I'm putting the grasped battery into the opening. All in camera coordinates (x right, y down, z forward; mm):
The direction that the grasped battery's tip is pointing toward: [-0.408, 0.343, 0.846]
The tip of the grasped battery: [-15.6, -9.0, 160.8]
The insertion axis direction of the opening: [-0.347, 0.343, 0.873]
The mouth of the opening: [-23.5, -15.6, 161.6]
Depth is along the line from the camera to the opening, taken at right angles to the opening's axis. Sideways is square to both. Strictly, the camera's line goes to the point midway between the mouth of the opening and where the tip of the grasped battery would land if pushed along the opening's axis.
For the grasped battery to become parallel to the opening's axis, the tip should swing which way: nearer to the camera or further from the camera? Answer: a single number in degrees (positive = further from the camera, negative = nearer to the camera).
2

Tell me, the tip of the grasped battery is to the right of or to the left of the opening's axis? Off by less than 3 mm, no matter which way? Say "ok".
Right

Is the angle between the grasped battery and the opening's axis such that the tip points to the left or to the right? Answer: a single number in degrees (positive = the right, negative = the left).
-3

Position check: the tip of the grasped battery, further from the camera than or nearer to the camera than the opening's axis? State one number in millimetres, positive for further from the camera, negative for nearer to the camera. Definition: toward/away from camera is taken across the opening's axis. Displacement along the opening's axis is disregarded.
-2.5
